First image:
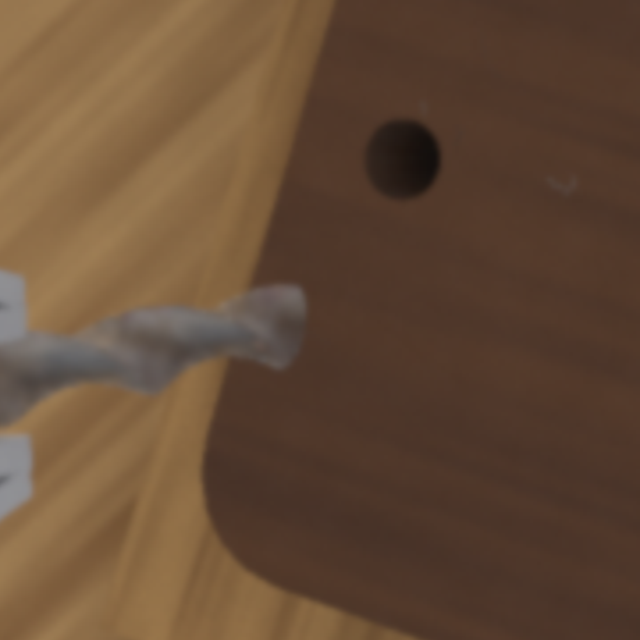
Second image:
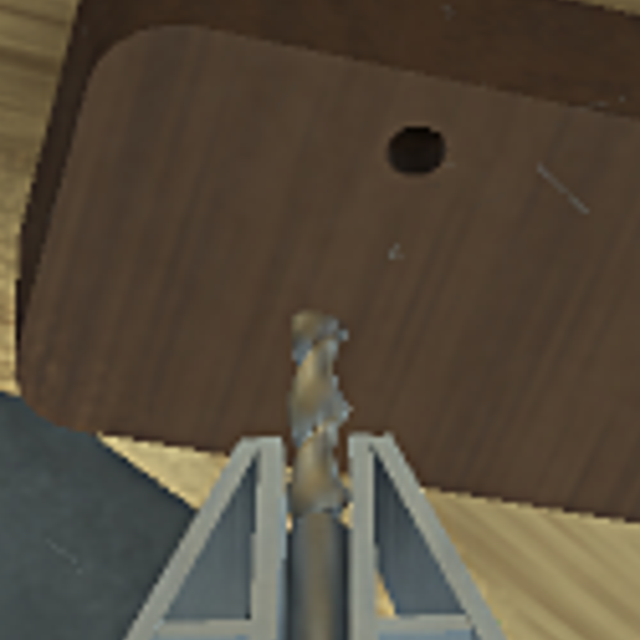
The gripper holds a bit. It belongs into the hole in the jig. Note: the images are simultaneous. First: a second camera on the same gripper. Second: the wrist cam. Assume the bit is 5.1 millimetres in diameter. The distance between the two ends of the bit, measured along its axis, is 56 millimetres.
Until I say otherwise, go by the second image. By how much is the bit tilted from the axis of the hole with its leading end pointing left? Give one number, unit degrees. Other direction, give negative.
-3

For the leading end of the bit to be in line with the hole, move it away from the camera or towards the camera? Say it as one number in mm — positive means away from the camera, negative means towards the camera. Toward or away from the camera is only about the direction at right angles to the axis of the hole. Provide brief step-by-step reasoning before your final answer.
The second image: leading end at (320, 324), hole at (416, 151)
The first image: leading end at (289, 324), hole at (402, 159)
Let g be the gap along the axis, d the offset away from the second image's camera, and s the offset to the right in the second image
s ≈ -10.7 mm
In the second image it looks 13.2 mm out along the axis: 0.59 g + 0.81 d + 0.03 s = 13.2
In the first image it looks 6.2 mm out along the axis: 0.39 g - 0.91 d + 0.15 s = 6.2
Solving: g = 21.8 mm, d = 0.8 mm
Answer: -0.8

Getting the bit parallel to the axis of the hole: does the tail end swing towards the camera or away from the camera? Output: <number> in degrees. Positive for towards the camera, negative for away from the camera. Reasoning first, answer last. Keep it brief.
Leading end at (320, 324)
30 mm back along its center line: (319, 527)
If it were straight, that would be at (347, 568)
The difference has a component of 41.3 px towards the camera
At about 9.17 px/mm, that's 41.3 / 9.17 = 4.5 mm
Its tail end leans asin(4.5 / 30) = 9° that way, so its leading end points away from the camera
Answer: -9

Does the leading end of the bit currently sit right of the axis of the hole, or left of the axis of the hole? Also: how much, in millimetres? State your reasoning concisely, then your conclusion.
Leading end at (320, 324), hole at (416, 151)
Gap along the axis ≈ 21.9 mm
Pushed straight in, it lands at (303, 175)
Its miss has a component of 115.4 px left
Scale that way ≈ 10.83 px/mm
Offset = 115.4 / 10.83 = 10.7 mm
Answer: left, 10.7 mm

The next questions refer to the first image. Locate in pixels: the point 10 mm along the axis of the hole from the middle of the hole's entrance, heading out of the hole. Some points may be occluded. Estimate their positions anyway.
(341, 156)

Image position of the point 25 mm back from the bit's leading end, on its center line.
(19, 376)

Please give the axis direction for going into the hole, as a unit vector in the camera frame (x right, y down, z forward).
[0.21, 0.06, 0.98]

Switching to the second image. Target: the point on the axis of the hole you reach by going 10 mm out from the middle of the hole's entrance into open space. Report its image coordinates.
(427, 216)

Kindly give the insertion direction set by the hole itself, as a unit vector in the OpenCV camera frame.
[-0.09, -0.70, 0.71]

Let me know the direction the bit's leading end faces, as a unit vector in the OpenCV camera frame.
[-0.01, -0.59, 0.81]

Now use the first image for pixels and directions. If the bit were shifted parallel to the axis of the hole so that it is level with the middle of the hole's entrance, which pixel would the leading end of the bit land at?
(429, 312)

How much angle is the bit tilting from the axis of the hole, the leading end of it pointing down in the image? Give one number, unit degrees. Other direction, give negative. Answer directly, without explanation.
-4

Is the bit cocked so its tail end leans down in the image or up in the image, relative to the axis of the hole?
down
